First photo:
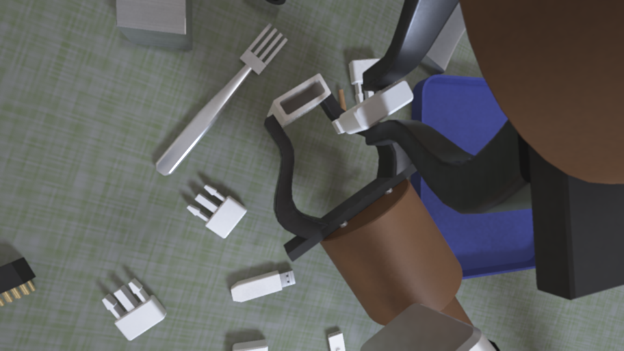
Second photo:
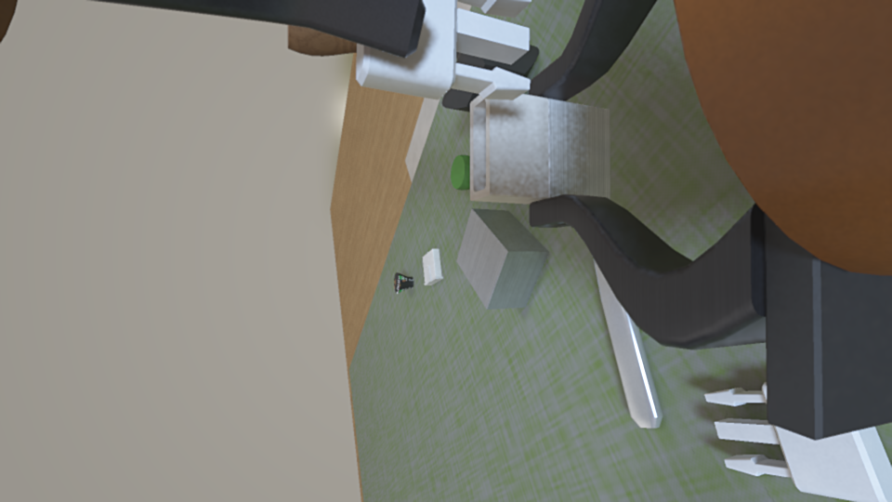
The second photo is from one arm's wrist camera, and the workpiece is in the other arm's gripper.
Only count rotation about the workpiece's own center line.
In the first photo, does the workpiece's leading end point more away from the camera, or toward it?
Away
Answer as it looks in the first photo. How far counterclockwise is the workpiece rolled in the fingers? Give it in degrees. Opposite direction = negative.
30.4
